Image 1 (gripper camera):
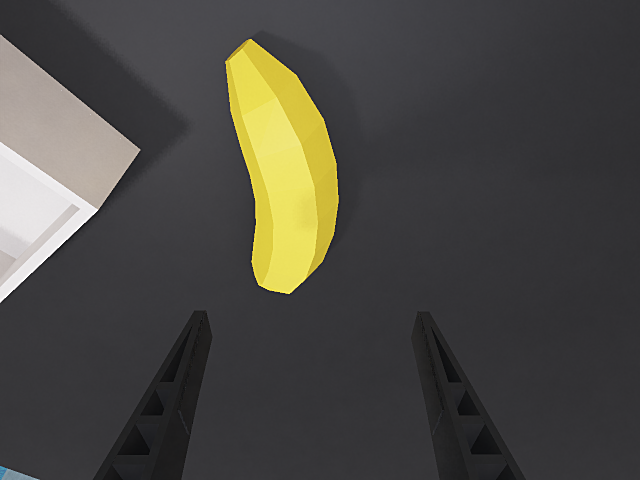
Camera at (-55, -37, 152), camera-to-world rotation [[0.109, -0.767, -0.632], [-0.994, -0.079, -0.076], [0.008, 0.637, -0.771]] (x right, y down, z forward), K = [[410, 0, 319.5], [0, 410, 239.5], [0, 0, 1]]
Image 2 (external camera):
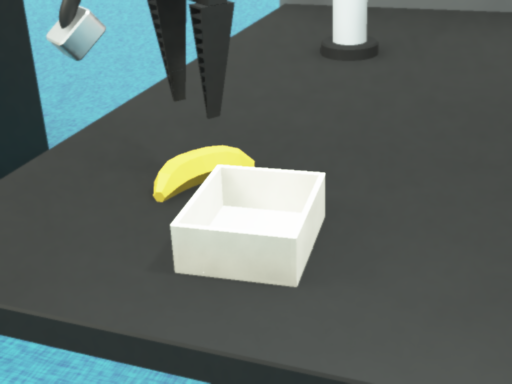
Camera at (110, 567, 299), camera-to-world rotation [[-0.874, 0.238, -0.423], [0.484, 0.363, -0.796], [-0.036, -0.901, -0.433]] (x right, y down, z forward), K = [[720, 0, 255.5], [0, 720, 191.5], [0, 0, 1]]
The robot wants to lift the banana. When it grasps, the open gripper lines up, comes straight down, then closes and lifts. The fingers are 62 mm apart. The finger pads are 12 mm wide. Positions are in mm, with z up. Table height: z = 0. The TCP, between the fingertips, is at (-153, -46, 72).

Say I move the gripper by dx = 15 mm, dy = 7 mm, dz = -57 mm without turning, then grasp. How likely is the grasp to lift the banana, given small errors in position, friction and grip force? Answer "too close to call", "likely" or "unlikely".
too close to call

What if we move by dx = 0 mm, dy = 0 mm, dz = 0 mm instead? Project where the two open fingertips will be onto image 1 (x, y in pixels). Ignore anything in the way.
(209, 324) and (414, 325)

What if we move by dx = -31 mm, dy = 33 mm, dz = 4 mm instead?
(113, 387) and (298, 388)

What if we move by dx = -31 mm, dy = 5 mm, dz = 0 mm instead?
(201, 379) and (378, 380)

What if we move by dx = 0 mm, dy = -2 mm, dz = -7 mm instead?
(221, 307) and (417, 308)

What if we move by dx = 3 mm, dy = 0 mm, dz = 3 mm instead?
(207, 325) and (418, 326)

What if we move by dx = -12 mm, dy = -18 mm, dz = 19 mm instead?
(263, 408) and (477, 408)

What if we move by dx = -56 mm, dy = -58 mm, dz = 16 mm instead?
(369, 464) and (535, 463)

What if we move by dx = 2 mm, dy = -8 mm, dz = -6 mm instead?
(238, 305) and (436, 305)
